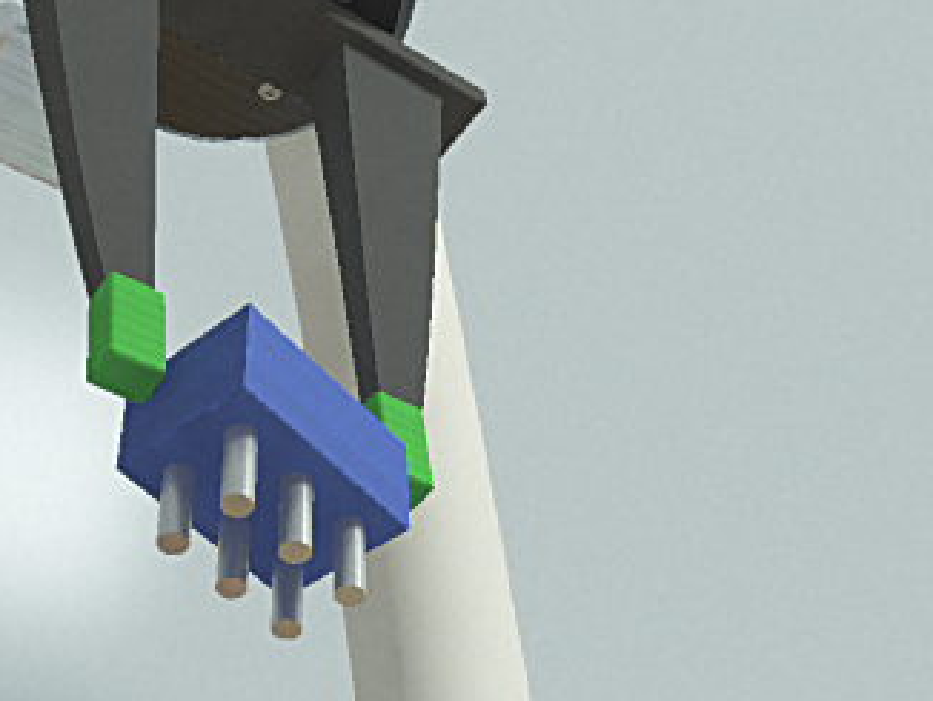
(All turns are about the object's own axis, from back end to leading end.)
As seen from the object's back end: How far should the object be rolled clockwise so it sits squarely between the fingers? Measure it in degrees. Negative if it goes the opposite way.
+16

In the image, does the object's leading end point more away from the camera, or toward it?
toward
